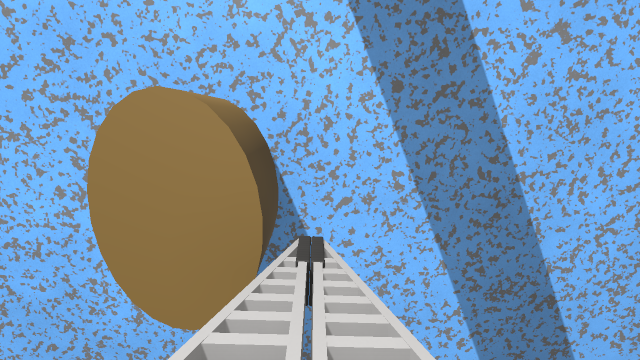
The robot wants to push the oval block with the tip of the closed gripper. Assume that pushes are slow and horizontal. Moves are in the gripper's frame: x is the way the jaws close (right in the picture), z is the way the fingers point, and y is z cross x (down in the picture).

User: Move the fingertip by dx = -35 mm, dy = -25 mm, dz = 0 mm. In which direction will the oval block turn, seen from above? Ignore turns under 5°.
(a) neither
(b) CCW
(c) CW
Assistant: b

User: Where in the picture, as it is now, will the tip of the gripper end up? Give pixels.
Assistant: (228, 199)

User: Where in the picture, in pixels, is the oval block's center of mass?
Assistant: (201, 202)

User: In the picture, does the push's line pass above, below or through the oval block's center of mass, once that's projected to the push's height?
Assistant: Above it

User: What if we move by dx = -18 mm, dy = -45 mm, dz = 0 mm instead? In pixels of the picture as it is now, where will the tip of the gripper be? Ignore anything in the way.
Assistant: (271, 152)

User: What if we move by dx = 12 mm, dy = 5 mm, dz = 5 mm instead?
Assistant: (335, 261)

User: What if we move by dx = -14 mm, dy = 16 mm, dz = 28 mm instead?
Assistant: (285, 255)

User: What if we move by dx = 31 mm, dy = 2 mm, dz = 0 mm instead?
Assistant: (380, 262)

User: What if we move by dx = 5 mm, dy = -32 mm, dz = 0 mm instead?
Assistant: (325, 185)
